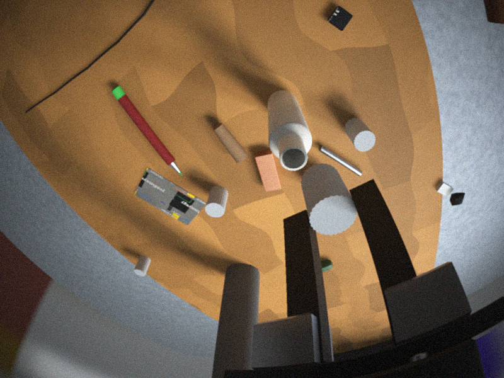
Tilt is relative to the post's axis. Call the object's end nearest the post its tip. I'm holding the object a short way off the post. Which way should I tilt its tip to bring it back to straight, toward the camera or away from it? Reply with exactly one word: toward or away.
toward
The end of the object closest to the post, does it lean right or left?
It leans left.
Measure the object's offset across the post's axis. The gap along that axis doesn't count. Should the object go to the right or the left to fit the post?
It should go to the left.
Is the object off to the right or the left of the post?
It's off to the right.
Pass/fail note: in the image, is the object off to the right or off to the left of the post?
Off to the right
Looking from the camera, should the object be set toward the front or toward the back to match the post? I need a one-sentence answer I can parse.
It should be set toward the front.
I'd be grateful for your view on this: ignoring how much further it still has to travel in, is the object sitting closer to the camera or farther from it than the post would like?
farther
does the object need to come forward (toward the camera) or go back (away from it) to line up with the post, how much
forward, 9.9 mm
